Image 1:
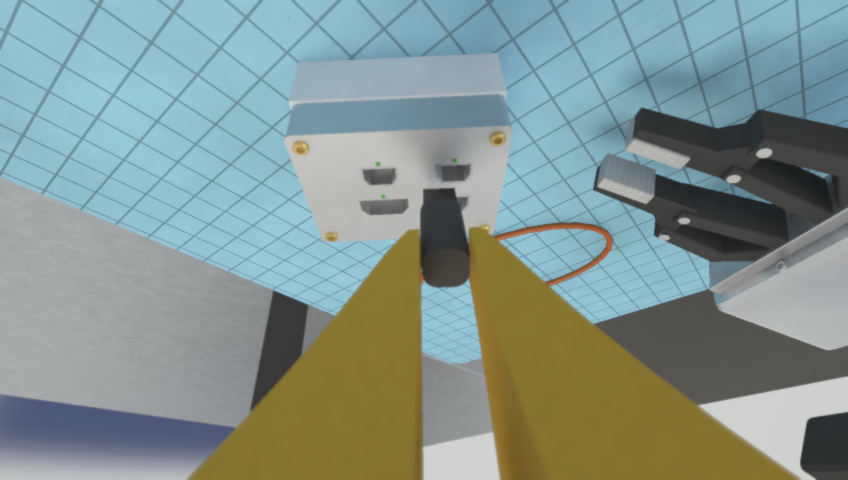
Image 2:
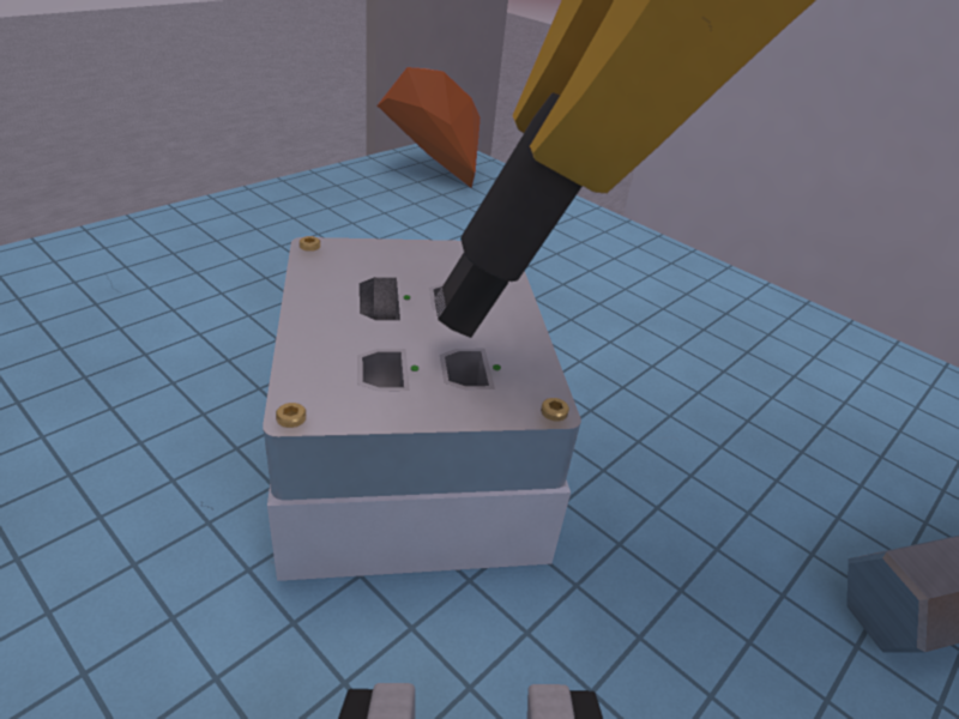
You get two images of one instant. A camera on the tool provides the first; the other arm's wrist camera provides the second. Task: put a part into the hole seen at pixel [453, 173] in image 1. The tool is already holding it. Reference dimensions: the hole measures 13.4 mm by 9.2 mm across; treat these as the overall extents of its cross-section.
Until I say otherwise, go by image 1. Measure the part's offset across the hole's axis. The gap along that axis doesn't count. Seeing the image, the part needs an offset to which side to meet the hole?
The right
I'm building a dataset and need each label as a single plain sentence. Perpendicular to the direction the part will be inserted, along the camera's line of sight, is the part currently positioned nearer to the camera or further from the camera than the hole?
It is positioned further from the camera.
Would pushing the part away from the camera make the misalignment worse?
Yes
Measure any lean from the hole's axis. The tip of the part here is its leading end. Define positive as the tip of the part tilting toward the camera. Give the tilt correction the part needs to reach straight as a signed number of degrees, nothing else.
25.4
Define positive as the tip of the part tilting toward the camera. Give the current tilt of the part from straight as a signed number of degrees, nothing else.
-25.4
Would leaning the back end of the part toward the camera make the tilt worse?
Yes
